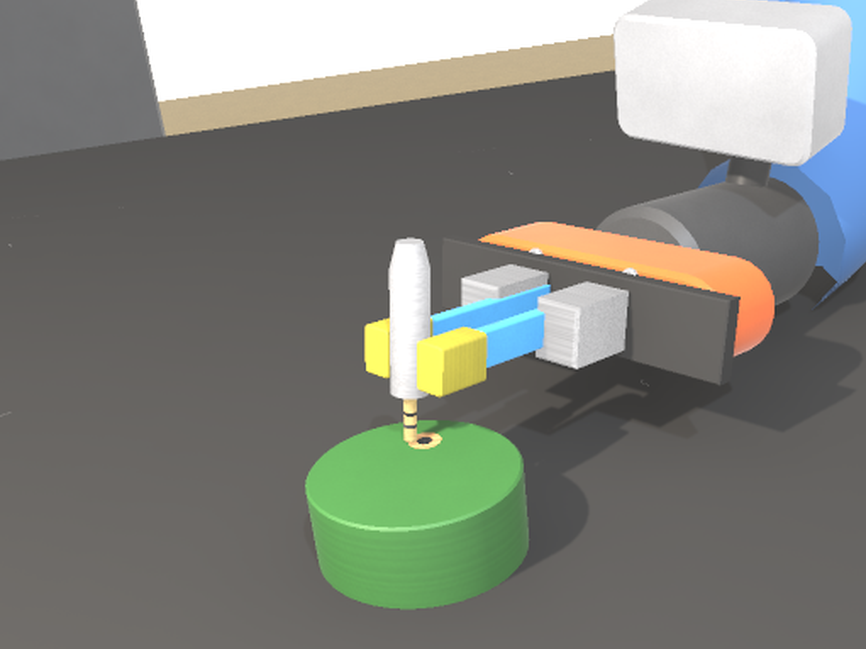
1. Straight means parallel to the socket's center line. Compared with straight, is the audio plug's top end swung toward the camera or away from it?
The top end is swung away from the camera.
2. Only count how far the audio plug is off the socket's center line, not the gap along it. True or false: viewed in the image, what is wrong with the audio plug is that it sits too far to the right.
False
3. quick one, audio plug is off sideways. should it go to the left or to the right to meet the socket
to the right
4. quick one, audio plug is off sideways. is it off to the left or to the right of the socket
to the left
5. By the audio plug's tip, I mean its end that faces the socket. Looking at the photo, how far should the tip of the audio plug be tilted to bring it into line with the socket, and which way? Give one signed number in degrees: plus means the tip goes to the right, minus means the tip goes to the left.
7°
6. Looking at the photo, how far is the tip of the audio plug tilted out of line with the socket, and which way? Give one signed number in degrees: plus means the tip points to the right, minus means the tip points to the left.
-7°
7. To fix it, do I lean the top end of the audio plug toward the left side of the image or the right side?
Left side
